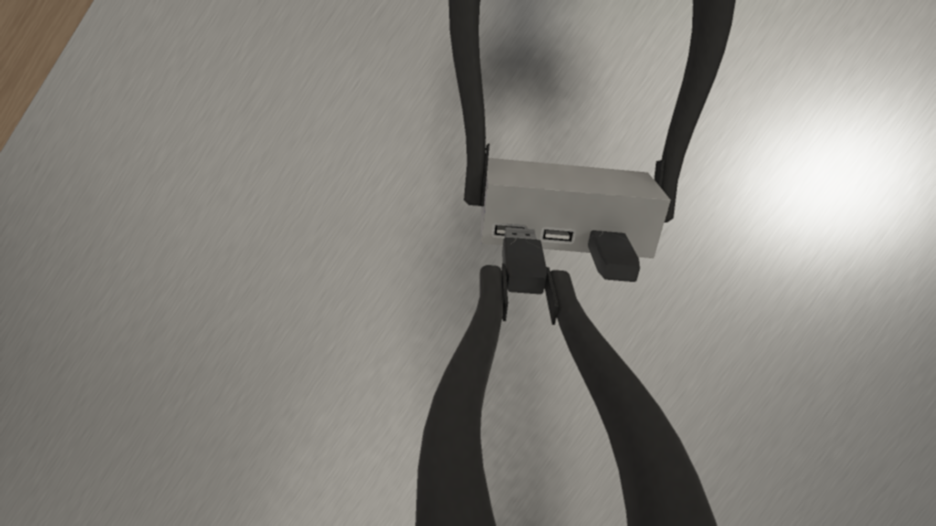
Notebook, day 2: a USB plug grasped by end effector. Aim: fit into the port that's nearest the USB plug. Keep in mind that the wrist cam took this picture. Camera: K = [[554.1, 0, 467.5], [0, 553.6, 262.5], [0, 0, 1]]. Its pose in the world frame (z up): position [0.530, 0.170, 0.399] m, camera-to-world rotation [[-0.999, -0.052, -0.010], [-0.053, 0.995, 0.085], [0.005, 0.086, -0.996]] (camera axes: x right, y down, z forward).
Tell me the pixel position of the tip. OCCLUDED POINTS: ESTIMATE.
[519, 232]

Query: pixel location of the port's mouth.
[509, 231]

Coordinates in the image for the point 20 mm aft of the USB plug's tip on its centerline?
[522, 257]

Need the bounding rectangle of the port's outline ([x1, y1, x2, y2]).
[493, 224, 524, 237]

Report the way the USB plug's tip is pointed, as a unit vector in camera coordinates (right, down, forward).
[0.02, -0.50, 0.87]

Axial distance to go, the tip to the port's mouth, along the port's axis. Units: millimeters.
0.8 mm

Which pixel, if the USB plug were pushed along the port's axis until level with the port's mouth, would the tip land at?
[519, 232]

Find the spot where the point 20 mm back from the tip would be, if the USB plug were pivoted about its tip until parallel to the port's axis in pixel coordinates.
[522, 255]

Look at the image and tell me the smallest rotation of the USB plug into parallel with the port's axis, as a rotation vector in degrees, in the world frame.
[2, 0, 0]

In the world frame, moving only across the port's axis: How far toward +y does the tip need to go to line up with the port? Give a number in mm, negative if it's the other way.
-0.2

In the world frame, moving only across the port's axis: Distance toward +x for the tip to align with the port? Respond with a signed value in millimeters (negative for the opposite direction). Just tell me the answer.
4.1

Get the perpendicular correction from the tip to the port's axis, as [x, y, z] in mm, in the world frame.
[4.1, -0.2, 0.1]

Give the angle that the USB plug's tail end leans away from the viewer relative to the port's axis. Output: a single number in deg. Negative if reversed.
2

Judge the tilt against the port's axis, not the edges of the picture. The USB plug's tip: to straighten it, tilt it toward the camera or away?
Away, by 2°.

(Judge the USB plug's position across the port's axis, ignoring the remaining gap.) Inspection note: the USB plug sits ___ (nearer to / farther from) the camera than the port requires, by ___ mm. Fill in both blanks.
Farther from, 1.0 mm

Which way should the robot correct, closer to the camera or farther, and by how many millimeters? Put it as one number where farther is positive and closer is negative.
-1.0 mm

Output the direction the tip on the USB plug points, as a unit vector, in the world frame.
[0.00, -0.43, -0.91]
